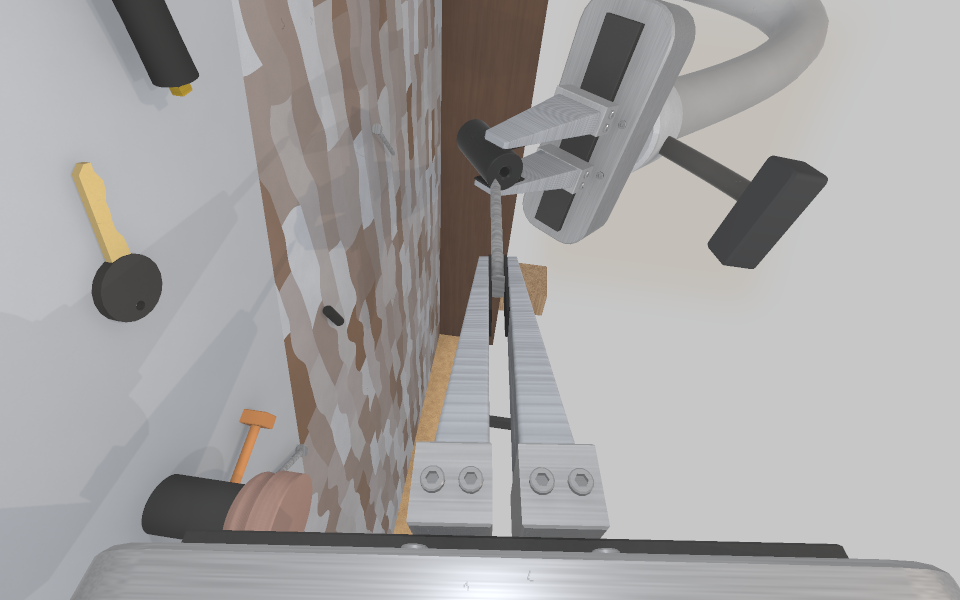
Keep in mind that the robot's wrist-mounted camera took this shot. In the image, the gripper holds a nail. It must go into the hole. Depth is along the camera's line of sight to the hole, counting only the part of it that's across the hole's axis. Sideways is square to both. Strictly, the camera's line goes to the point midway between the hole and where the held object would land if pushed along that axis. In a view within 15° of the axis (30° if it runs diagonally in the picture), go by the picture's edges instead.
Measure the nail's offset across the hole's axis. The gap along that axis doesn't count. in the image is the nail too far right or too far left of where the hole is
too far left

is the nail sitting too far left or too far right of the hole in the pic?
too far left

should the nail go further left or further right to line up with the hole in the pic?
further right

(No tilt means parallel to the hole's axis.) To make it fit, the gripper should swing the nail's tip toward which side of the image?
Left

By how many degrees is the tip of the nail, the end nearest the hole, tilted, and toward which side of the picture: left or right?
18.6° to the right

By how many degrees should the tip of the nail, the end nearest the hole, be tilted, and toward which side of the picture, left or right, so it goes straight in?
18.6° to the left

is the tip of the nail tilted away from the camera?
yes
